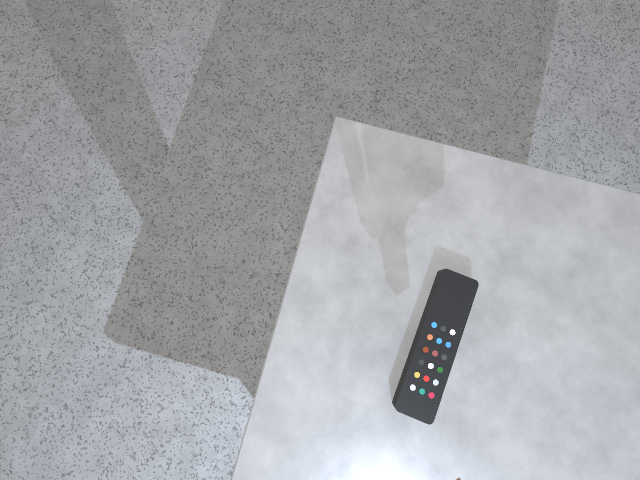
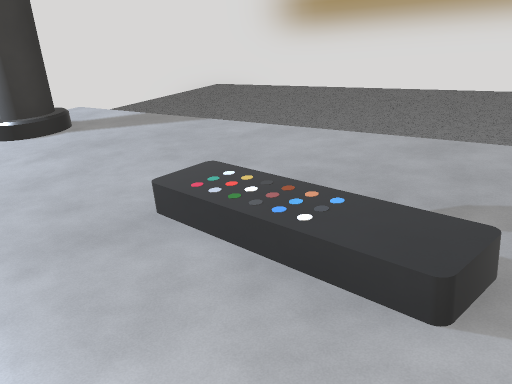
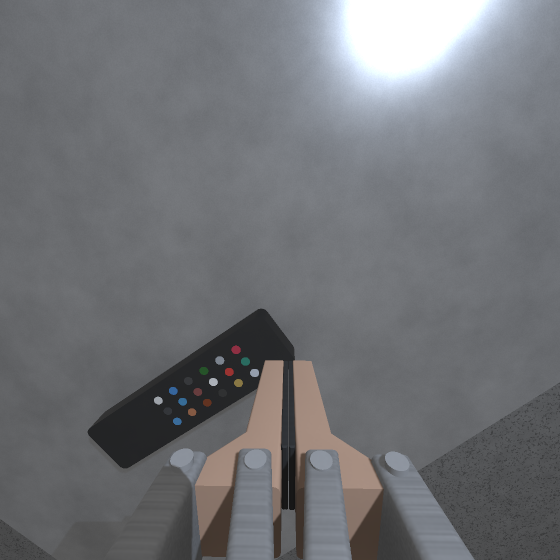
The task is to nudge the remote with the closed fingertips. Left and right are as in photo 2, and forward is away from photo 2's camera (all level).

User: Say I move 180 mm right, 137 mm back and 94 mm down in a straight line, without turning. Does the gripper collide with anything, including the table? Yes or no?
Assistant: No
